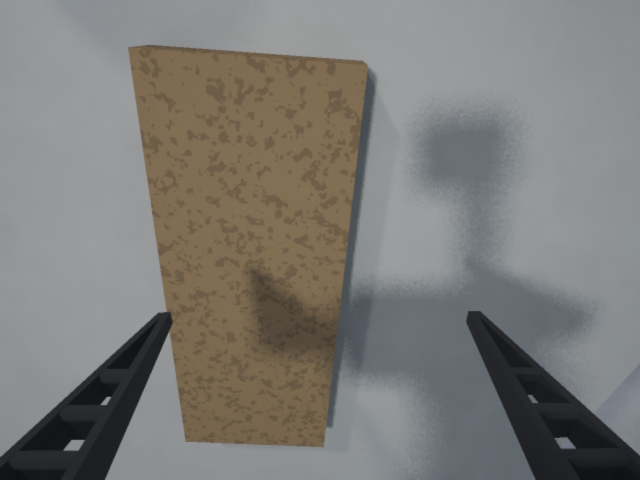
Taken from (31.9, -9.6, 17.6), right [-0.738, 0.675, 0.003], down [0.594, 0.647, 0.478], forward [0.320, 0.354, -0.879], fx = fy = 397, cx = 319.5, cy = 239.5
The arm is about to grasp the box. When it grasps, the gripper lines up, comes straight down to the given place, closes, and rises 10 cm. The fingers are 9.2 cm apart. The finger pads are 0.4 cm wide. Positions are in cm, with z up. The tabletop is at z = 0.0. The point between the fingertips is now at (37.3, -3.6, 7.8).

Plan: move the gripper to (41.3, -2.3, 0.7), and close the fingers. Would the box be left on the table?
Yes.

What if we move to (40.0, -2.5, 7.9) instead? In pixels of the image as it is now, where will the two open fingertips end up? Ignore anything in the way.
(149, 380) and (419, 379)

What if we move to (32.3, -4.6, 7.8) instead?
(258, 195) and (608, 194)
